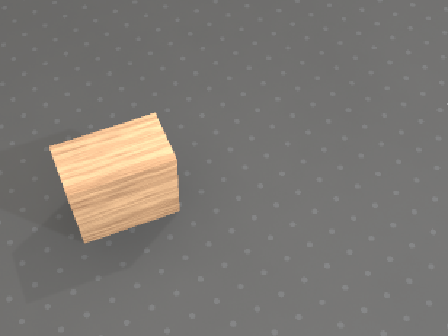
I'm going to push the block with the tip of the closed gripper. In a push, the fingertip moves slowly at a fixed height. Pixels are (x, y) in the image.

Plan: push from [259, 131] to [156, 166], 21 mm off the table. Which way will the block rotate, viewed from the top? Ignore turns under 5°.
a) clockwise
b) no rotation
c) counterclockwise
b
